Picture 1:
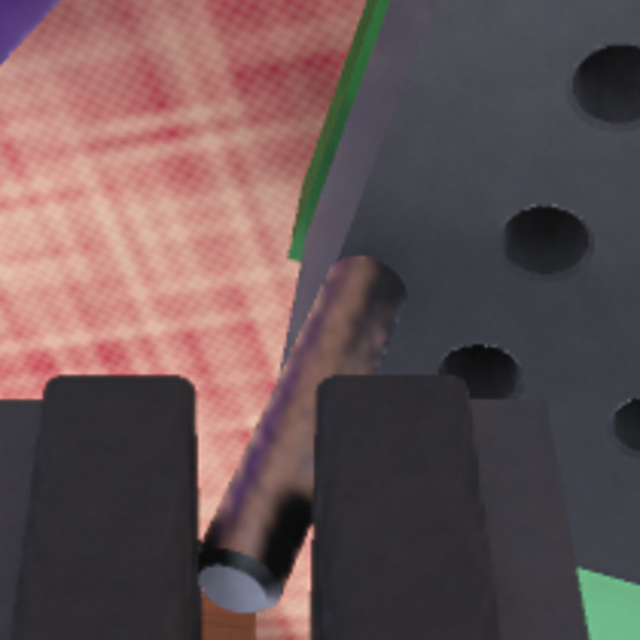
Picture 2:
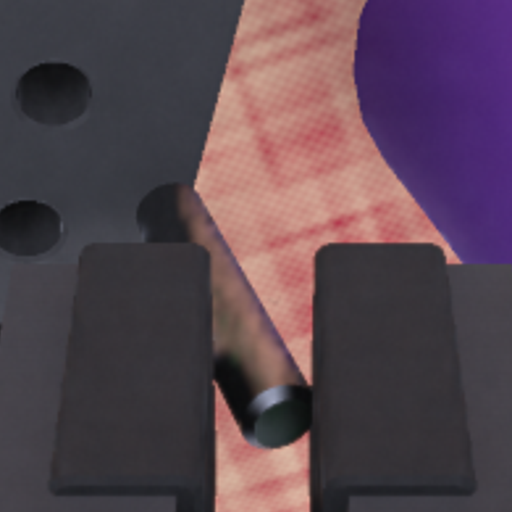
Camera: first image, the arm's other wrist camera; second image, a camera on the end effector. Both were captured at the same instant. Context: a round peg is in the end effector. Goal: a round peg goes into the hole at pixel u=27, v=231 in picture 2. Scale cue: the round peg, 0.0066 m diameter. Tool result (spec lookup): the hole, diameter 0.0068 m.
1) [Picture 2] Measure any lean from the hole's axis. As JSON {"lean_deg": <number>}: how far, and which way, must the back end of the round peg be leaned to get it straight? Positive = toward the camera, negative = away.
{"lean_deg": -3}
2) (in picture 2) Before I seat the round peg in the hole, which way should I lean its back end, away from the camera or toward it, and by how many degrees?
Away from the camera, by 3 degrees.
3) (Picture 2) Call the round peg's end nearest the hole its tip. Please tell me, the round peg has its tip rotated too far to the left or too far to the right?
Too far to the left.
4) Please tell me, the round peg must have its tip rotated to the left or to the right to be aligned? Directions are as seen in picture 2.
To the right.
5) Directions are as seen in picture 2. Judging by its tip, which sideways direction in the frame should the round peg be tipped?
Right
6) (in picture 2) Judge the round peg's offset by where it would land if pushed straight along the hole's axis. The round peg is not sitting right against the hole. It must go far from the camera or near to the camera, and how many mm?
Far from the camera, by 3.1 mm.
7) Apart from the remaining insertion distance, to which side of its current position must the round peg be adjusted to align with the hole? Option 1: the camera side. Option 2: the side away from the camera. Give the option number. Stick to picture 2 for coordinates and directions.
2
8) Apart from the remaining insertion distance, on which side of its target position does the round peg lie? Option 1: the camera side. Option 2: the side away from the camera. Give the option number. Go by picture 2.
1
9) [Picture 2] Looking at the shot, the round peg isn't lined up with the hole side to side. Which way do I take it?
Left
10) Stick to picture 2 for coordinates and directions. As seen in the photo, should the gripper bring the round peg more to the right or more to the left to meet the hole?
It should bring it more to the left.
